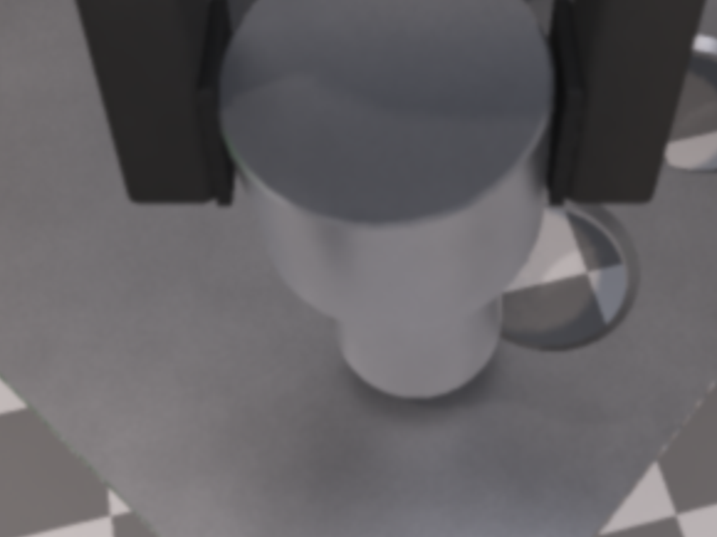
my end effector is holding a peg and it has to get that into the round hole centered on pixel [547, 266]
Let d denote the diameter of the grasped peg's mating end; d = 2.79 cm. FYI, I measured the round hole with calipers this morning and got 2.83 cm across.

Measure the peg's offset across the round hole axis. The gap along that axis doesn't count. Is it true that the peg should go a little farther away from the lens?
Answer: Yes
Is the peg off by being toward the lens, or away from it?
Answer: Toward the lens, 14.1 mm.
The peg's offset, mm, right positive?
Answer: -21.9 mm
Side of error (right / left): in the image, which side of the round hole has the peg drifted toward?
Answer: Left
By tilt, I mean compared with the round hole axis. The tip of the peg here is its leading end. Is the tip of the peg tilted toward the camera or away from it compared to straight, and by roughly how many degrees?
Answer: Away from the camera, 2°
